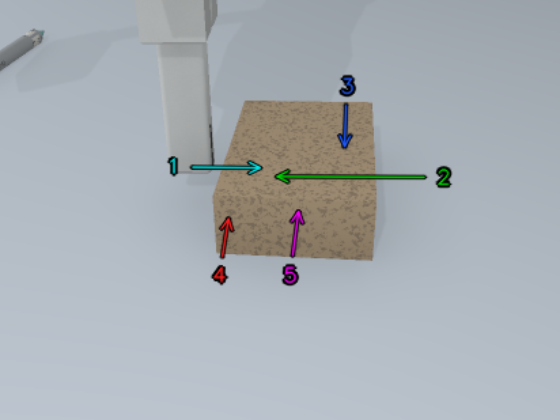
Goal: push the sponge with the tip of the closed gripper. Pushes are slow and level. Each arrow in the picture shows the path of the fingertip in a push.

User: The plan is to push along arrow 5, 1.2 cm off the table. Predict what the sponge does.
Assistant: It slides along with almost no turn.
